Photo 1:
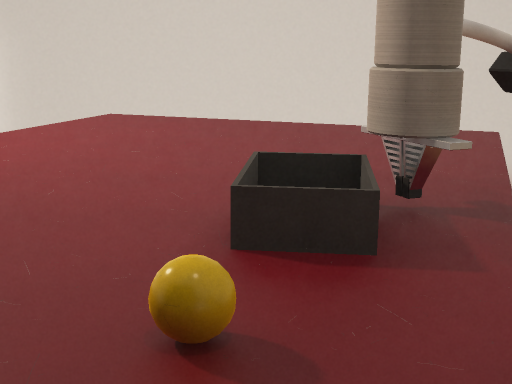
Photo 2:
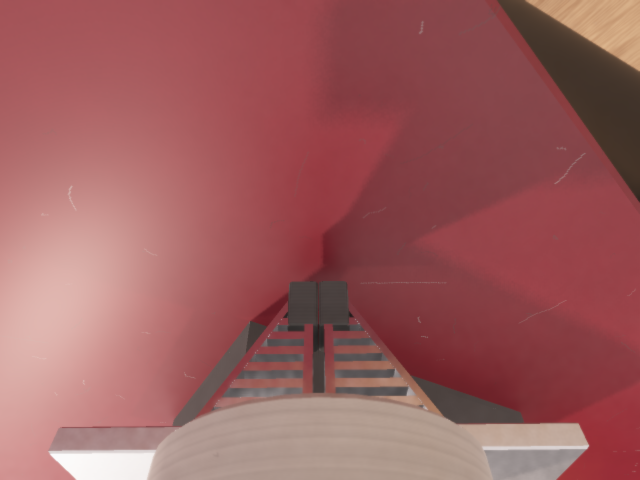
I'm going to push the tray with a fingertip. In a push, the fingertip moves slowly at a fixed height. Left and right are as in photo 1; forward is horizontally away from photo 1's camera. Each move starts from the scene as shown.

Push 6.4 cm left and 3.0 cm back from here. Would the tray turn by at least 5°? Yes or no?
Yes

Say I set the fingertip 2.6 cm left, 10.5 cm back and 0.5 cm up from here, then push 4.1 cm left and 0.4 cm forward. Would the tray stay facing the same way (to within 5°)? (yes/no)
no

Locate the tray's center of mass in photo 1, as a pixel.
(306, 204)

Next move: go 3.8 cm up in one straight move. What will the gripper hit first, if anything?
Nothing

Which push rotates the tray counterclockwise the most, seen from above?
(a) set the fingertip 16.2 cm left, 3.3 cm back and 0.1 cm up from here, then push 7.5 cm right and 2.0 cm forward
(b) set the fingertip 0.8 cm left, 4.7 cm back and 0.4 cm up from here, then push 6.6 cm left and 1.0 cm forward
(b)

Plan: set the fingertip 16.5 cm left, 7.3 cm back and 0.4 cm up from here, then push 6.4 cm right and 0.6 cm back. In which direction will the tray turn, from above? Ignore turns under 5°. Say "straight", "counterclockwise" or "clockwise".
counterclockwise

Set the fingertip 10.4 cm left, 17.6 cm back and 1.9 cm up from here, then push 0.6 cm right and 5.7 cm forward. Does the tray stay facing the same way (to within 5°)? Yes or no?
Yes

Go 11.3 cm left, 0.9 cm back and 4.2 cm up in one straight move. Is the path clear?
No

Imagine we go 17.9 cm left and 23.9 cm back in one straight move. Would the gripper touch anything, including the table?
Yes.

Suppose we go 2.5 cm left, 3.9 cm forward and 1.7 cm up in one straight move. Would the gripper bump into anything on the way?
No.

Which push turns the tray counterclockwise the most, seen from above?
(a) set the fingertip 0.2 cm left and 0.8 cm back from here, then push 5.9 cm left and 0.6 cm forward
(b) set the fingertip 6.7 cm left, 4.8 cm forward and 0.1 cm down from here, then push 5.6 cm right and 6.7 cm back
(a)
